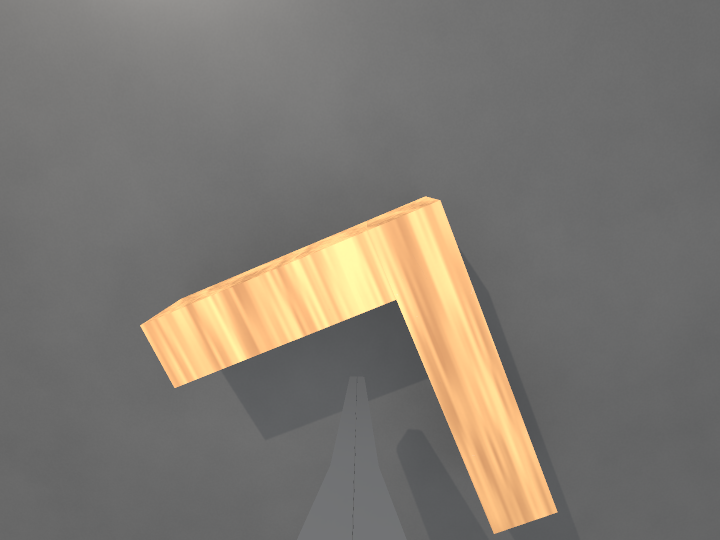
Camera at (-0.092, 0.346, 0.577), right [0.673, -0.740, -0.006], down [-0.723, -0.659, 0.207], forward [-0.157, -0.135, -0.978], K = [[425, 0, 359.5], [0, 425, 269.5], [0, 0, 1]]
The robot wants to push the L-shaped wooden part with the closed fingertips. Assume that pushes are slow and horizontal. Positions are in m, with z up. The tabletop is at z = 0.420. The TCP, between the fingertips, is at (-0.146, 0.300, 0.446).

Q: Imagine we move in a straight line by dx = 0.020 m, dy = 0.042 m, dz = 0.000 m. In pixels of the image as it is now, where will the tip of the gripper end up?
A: (301, 266)

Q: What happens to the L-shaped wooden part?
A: It slides, and turns clockwise by about 10° (seen from above).

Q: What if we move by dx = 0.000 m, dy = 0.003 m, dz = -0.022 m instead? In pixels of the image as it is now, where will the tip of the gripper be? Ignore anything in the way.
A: (351, 360)
